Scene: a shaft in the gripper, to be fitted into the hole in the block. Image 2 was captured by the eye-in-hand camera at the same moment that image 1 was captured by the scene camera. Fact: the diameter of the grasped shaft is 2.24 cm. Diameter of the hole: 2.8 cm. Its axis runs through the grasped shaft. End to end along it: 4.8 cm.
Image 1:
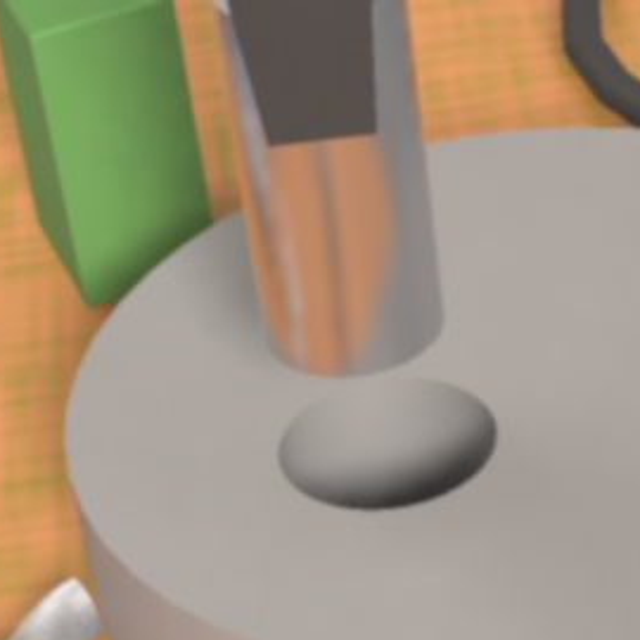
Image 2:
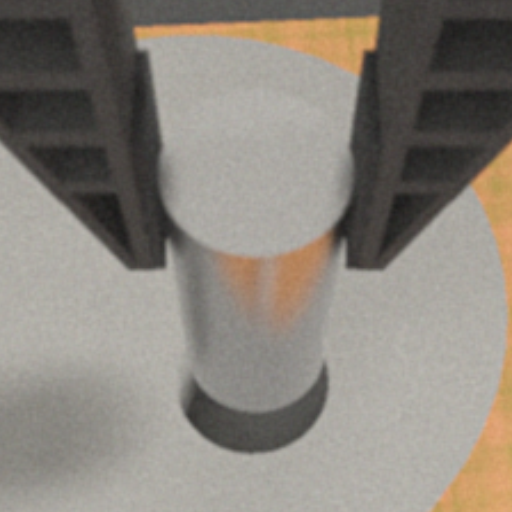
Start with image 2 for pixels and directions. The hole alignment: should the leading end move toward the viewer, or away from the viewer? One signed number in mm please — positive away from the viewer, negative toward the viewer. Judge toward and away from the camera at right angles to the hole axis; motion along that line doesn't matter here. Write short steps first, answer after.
Image 2: leading end at (255, 347), hole at (252, 380)
Image 1: leading end at (354, 324), hole at (387, 442)
Let g be the gap along the axis, d the offset away from image 2's camera, and s the offset to the right in image 2
s ≈ 0.6 mm
In image 2 it looks 5.4 mm out along the axis: 0.38 g + 0.92 d = 5.4
In image 1 it looks 14.9 mm out along the axis: 0.81 g - 0.02 d - 0.59 s = 14.9
Solving: g = 18.8 mm, d = -1.9 mm
So: 1.9
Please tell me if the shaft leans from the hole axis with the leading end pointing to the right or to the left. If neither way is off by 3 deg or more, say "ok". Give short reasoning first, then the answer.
Leading end at (255, 347)
30 mm back along its center line: (255, 251)
If it were straight, that would be at (256, 252)
The difference has a component of 0.3 px to the left
At about 7.58 px/mm, that's 0.3 / 7.58 = 0.0 mm
Its back end leans asin(0.0 / 30) = 0° that way
So: ok
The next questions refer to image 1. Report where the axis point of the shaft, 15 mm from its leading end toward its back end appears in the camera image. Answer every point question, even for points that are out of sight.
(339, 220)
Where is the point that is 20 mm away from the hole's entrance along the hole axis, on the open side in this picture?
(369, 311)
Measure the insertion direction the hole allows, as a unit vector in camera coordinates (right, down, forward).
[0.13, 0.76, 0.64]
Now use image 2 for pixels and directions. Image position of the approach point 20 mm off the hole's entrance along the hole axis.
(252, 333)
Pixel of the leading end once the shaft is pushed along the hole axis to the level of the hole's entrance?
(255, 391)
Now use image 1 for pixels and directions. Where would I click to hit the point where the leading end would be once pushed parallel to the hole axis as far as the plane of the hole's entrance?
(371, 446)
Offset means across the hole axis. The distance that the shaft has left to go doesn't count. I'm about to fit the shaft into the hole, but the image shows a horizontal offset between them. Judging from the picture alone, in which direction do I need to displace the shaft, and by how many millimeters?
Right, 2.0 mm.
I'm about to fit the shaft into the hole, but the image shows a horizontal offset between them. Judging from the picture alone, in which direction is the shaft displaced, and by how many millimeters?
Left, 2.0 mm.
